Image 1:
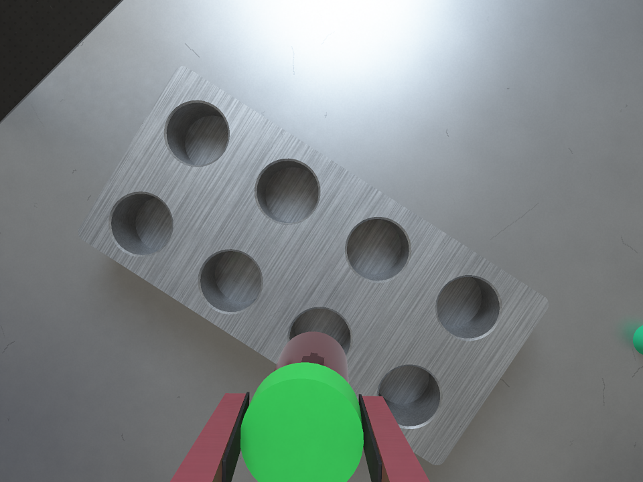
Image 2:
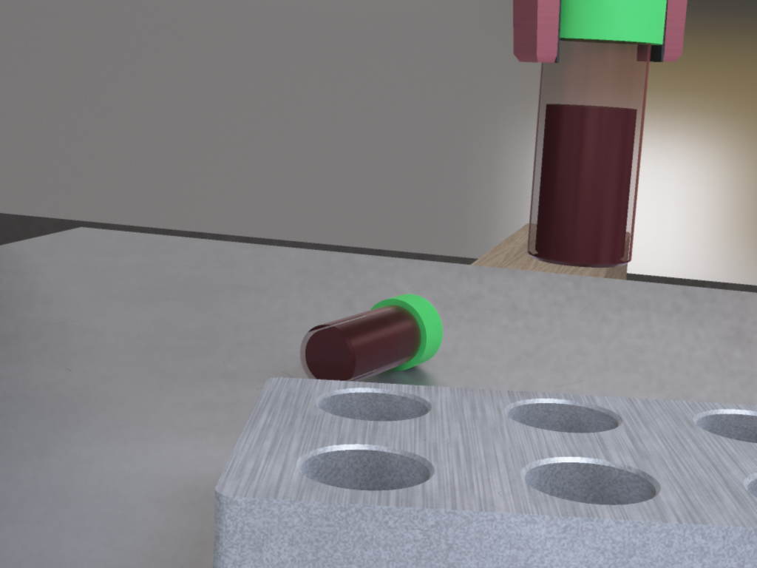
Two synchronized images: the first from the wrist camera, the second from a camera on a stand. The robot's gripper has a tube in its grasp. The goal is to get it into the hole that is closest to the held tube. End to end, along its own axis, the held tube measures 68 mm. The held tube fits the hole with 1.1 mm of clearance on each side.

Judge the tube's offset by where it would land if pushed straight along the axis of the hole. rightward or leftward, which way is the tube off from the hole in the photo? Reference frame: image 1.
leftward
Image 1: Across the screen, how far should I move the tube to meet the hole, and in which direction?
1.3 mm to the right
